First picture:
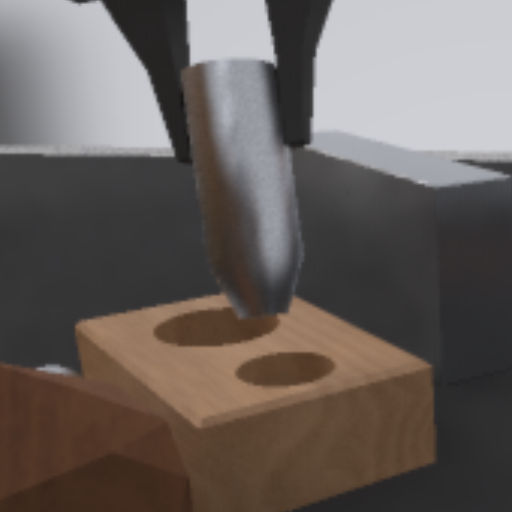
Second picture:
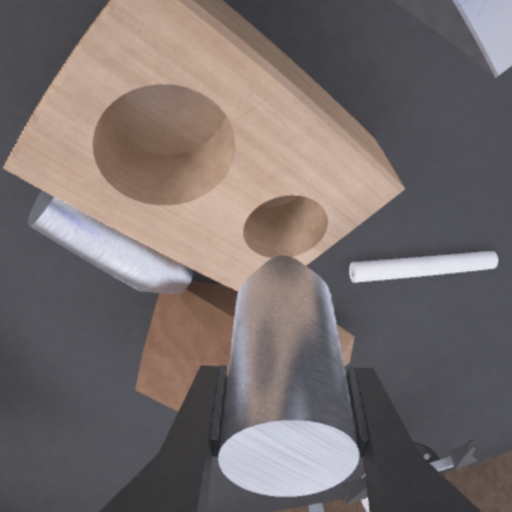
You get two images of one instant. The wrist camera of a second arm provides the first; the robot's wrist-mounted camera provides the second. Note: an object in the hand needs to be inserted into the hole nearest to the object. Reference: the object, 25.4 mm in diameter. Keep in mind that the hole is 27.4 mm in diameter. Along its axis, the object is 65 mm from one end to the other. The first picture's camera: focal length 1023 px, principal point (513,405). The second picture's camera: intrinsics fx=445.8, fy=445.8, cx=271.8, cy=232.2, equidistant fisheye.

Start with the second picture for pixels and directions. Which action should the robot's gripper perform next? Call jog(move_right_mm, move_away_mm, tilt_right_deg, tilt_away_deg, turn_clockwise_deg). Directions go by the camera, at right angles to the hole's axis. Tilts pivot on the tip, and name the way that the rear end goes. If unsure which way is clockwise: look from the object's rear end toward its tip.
jog(4.2, -2.2, 5, 19, 0)
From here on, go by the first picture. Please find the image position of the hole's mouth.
(286,368)
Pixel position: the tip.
(263,316)
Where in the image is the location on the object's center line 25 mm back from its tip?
(251,223)
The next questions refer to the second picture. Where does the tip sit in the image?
(283,274)
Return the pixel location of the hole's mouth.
(286,228)
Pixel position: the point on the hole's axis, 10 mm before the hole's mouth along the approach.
(291,251)
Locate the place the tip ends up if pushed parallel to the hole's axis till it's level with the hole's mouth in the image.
(274,236)
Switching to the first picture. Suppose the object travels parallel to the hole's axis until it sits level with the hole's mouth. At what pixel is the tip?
(269,371)
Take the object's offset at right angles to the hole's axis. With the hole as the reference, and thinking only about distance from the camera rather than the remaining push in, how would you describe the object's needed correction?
Further from the camera
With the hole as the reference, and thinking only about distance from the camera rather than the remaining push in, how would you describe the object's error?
Closer to the camera than the target
